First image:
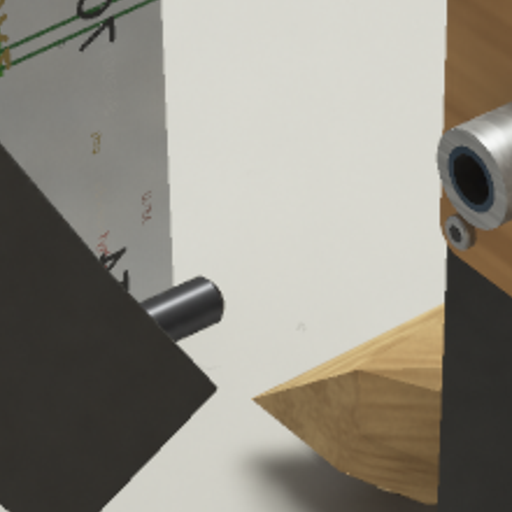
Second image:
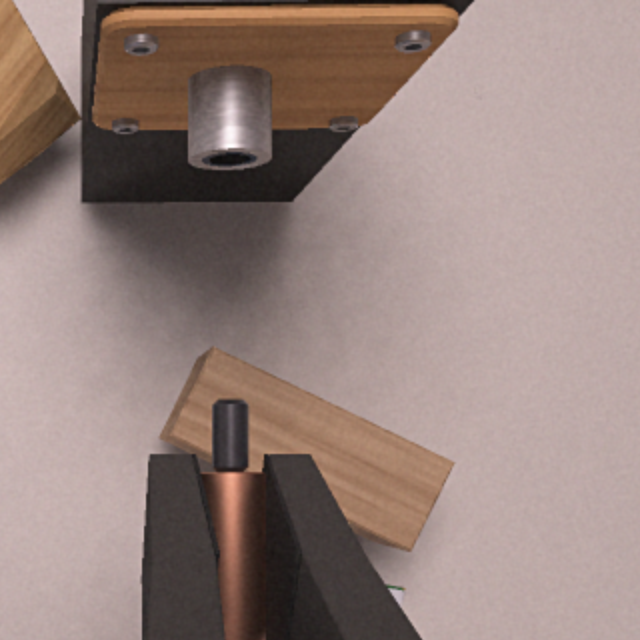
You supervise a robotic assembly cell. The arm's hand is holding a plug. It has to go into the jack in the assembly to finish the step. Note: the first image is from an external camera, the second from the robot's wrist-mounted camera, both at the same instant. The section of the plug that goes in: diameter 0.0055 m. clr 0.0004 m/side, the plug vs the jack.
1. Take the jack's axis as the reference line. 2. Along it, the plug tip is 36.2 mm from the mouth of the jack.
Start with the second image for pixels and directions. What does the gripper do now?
It's lined up and straight, so slide it straight in.
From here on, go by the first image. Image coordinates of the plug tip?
(214, 296)
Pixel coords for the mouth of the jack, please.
(471, 179)
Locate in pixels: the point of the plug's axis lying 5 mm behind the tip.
(175, 314)
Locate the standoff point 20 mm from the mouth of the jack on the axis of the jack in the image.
(332, 243)
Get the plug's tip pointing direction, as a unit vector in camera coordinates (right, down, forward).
[0.78, -0.36, 0.50]
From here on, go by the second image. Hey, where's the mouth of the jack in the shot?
(229, 159)
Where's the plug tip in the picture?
(230, 399)
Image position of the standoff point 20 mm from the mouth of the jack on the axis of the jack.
(229, 292)
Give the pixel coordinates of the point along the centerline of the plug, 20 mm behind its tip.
(230, 532)
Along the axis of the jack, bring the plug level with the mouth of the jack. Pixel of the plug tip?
(230, 158)
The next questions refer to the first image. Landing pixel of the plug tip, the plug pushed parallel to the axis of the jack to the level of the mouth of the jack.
(471, 177)
